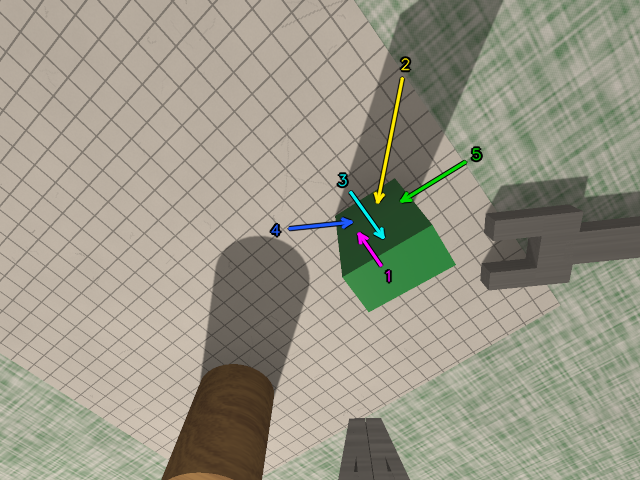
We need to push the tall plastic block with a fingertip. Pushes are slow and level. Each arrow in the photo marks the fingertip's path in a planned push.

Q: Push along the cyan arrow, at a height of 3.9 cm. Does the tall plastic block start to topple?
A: Yes.
